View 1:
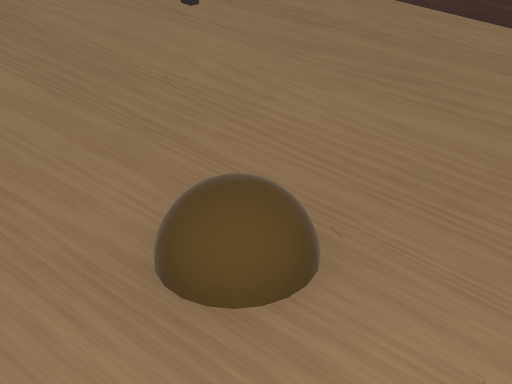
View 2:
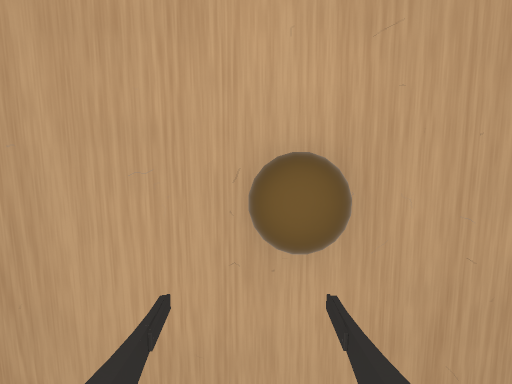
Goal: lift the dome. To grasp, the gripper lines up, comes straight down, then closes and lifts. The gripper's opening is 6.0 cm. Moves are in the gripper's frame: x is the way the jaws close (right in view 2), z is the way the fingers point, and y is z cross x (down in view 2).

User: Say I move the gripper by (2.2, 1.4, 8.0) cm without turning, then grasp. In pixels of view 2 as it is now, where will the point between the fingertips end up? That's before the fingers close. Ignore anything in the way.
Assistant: (284, 263)

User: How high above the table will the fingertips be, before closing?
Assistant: 1.6 cm

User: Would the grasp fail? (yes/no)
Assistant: yes
